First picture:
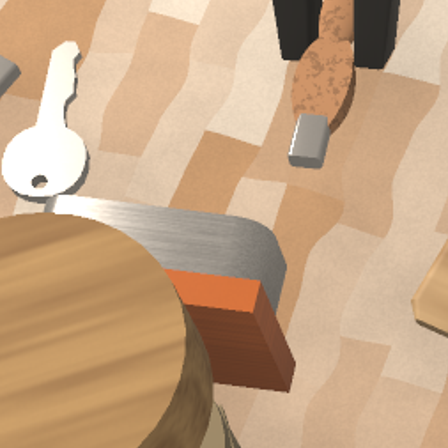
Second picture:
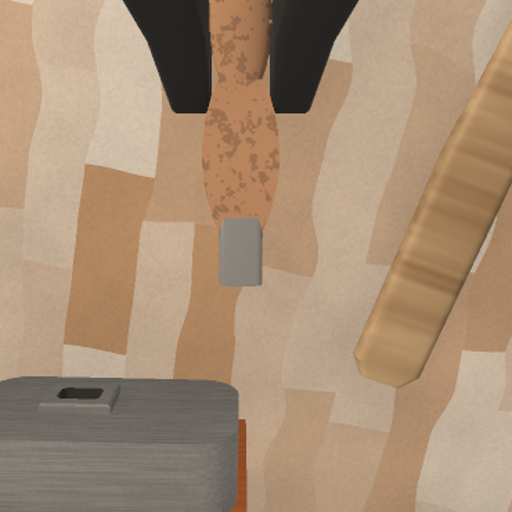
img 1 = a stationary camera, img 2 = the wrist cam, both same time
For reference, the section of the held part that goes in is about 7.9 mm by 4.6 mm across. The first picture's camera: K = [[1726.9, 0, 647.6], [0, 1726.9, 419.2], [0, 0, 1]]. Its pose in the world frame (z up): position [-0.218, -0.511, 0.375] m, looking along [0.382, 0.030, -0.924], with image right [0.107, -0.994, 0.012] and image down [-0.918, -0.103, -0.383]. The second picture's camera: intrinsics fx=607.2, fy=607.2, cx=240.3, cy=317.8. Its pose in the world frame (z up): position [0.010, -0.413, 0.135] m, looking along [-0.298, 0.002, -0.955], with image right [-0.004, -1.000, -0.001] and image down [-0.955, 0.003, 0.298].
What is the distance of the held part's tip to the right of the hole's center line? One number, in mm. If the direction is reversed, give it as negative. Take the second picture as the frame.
30.8
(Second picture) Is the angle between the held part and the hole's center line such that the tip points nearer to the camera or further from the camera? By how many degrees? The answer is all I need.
nearer, 6 deg
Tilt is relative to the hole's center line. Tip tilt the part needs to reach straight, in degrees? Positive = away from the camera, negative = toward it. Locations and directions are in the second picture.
+6°
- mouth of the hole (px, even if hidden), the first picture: [150, 229]
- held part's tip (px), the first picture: [304, 162]
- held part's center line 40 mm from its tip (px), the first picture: [338, 31]
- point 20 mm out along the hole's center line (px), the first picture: [171, 154]
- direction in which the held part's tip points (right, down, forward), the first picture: [-0.11, 0.87, -0.48]
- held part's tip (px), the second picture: [240, 284]
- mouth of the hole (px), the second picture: [80, 393]
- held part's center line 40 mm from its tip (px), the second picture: [240, 56]
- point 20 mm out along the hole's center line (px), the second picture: [74, 295]
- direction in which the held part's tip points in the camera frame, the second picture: [0.00, 0.98, 0.19]
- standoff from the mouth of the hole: 22.6 mm
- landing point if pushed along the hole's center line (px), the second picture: [238, 395]
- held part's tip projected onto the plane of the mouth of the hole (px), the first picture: [284, 247]
